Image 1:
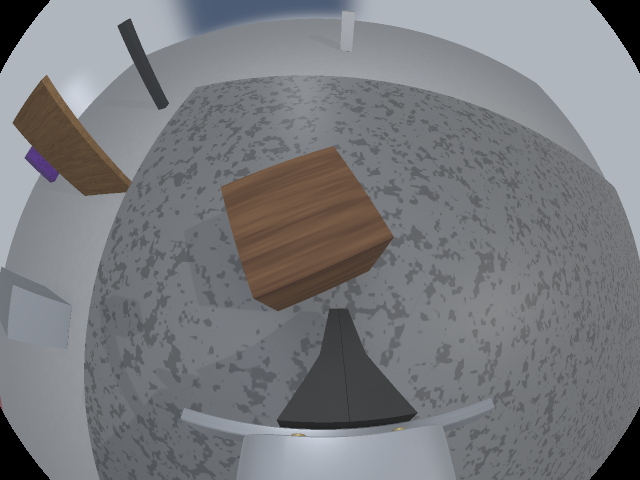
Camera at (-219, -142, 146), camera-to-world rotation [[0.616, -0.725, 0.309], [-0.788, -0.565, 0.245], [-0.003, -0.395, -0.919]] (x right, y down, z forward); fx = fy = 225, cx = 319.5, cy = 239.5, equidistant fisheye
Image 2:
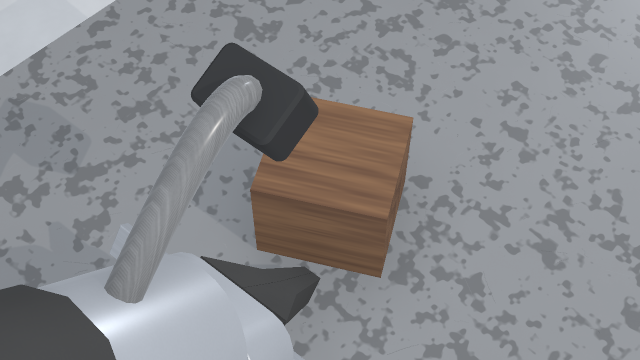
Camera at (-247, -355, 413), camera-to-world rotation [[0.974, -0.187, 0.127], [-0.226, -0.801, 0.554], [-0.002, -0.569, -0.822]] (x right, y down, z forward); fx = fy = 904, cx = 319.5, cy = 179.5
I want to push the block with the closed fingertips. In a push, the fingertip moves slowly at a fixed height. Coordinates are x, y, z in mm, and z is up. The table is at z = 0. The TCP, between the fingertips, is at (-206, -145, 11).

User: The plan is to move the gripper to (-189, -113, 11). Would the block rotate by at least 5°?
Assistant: No
